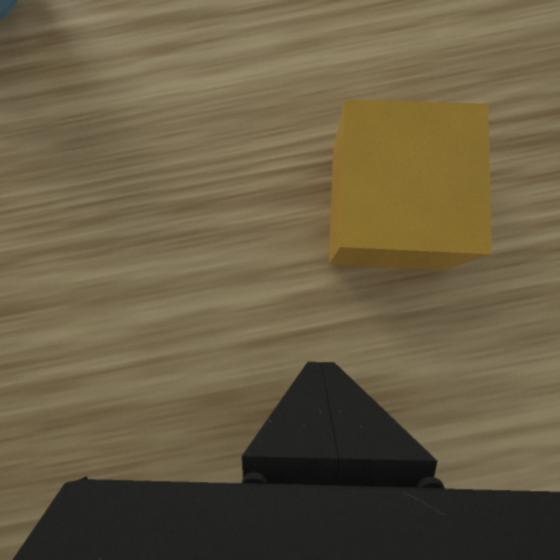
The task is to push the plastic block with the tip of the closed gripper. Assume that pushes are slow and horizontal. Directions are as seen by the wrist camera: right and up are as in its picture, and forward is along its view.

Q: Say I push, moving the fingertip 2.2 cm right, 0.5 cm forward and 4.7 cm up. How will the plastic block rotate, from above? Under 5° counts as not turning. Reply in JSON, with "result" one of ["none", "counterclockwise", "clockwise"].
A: {"result": "none"}

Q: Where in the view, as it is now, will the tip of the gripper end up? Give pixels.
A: (378, 240)

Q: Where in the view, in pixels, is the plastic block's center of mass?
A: (400, 192)

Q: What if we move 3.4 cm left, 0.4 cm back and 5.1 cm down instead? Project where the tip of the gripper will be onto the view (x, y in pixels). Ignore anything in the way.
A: (219, 533)
